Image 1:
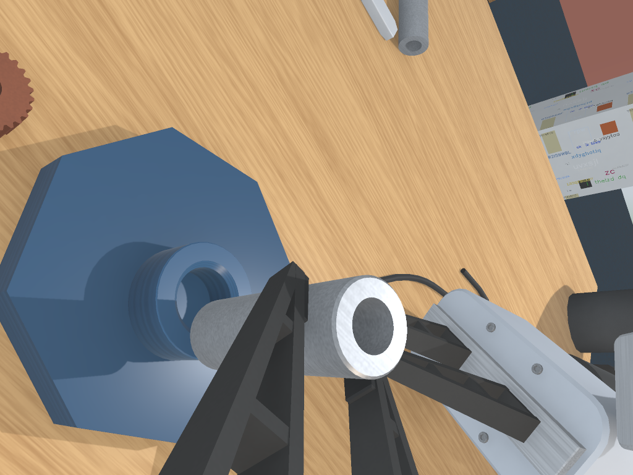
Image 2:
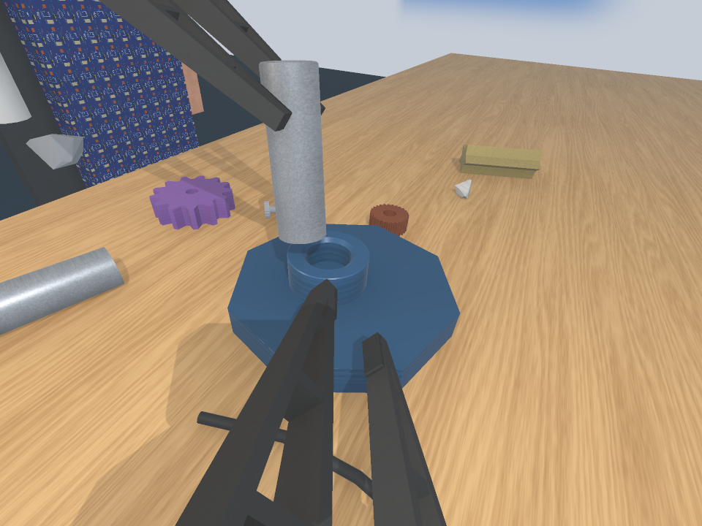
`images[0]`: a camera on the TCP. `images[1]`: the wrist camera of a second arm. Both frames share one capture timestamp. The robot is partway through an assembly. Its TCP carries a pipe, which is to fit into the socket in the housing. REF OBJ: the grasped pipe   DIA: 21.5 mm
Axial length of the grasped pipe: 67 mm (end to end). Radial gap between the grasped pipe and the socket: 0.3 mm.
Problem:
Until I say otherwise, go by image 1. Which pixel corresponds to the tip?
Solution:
(222, 334)

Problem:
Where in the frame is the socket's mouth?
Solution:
(208, 299)

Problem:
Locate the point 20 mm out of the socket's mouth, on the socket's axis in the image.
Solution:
(248, 294)

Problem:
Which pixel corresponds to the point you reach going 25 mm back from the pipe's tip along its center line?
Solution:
(265, 332)

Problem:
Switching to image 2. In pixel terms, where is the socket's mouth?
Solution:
(328, 252)

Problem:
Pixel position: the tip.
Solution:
(302, 234)

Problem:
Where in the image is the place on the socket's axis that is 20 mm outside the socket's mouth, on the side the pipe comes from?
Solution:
(329, 215)

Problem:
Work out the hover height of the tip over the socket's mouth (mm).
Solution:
10.3

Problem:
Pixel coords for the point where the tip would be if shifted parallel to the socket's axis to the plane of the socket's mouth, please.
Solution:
(303, 252)

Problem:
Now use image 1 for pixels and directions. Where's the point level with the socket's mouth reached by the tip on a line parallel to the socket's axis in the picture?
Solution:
(202, 335)

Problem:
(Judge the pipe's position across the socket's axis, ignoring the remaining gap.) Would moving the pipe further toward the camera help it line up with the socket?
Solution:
No

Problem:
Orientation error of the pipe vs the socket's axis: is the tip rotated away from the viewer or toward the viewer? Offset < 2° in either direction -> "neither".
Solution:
away
